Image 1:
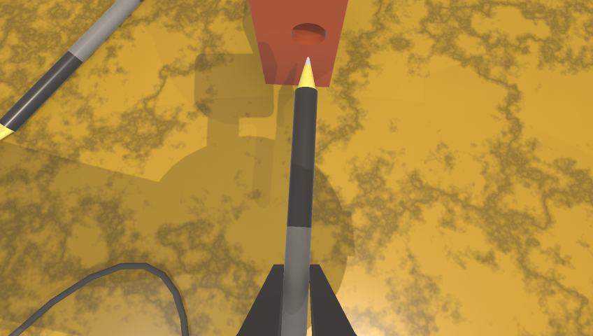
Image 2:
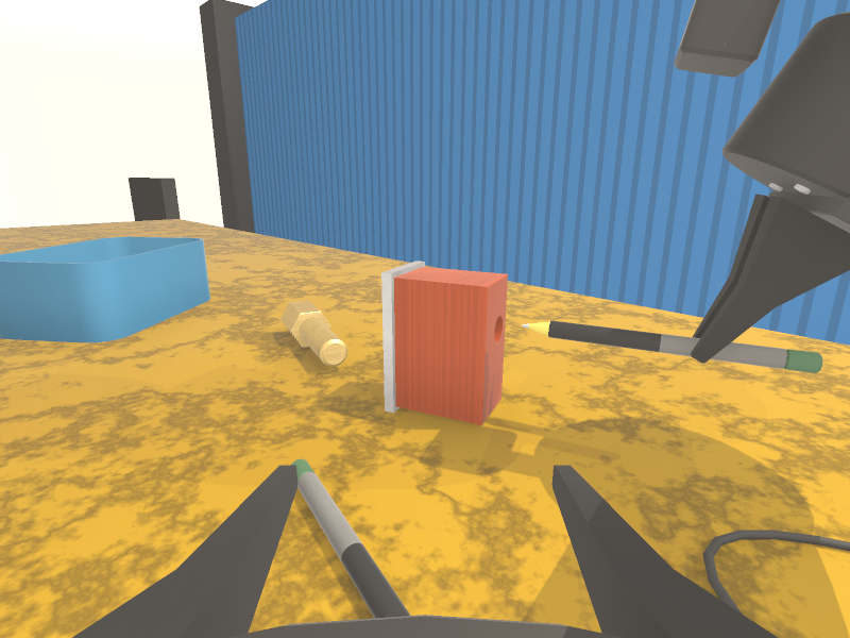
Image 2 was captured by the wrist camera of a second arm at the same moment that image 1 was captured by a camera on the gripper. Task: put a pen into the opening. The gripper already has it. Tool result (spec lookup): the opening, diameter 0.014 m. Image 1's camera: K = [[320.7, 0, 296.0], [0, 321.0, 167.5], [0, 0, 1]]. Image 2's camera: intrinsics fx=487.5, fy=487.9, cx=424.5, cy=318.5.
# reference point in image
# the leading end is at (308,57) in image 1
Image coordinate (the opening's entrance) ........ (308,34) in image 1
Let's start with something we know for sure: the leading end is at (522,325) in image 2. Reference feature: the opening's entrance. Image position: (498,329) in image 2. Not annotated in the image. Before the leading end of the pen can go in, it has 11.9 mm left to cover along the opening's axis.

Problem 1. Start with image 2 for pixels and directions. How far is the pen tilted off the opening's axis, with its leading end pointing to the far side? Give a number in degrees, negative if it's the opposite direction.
0
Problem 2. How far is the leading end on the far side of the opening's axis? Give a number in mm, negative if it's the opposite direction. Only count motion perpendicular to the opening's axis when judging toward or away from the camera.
-0.8
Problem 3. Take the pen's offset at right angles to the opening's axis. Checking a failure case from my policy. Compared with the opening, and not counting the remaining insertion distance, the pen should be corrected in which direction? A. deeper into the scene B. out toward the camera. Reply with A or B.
A
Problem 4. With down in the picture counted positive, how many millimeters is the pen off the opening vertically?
-3.4 mm
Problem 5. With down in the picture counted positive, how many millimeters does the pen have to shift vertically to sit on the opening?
3.4 mm
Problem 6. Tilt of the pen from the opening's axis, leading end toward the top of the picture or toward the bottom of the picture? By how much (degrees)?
0°
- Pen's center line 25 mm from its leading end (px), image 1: (304,121)
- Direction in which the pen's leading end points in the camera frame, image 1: [0.06, -0.98, 0.21]
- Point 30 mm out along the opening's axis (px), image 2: (559,337)
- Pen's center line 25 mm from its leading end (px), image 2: (574,332)
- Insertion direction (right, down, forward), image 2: [-0.91, -0.12, 0.41]
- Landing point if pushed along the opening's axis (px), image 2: (499,322)
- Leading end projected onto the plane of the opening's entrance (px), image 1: (309,29)
